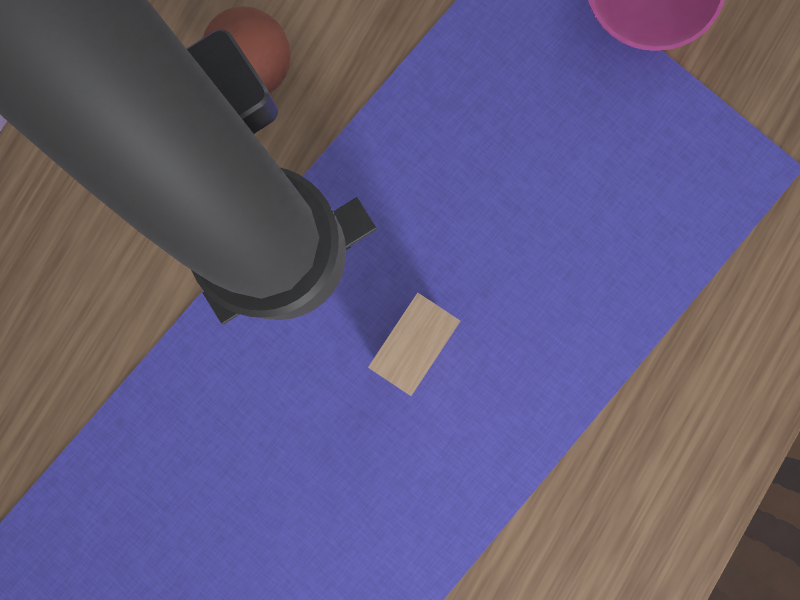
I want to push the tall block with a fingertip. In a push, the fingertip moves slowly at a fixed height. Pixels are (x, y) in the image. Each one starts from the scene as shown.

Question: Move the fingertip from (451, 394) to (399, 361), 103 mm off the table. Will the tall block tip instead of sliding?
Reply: Yes.

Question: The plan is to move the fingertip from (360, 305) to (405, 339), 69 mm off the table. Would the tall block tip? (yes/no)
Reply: yes
